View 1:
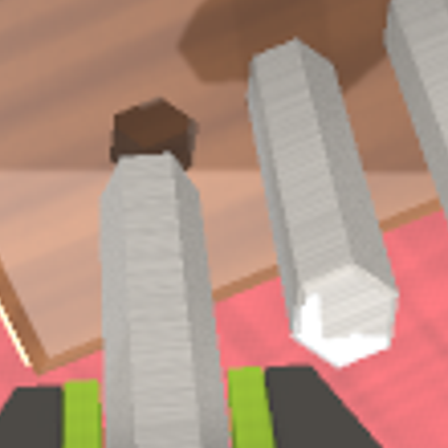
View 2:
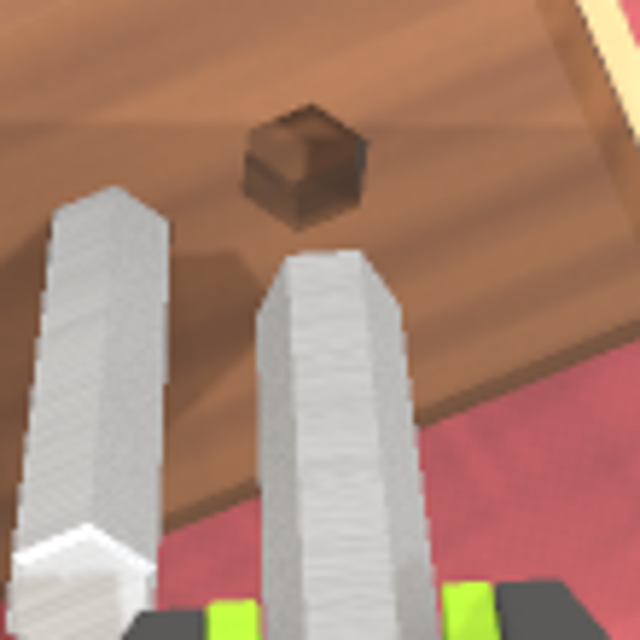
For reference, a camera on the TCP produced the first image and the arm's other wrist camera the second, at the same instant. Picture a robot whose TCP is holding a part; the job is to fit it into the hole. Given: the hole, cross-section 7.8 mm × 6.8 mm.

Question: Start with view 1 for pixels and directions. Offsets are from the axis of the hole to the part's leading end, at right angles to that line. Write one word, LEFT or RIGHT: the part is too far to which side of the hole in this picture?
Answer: LEFT

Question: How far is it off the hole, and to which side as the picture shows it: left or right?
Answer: 1 mm to the left

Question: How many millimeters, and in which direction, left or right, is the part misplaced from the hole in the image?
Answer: 1 mm, left

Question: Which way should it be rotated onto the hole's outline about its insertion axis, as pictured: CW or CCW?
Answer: CCW

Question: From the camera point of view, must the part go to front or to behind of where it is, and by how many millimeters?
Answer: To behind, 2 mm
